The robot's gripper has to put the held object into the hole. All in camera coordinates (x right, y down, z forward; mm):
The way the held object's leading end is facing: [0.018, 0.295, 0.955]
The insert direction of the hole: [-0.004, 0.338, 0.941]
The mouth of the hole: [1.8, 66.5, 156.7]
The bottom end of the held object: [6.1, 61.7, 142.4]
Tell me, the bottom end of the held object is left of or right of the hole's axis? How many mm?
4.3 mm right
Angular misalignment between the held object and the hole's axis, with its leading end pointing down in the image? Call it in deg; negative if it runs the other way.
-3
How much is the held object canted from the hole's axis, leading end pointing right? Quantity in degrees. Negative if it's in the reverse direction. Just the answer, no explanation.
1
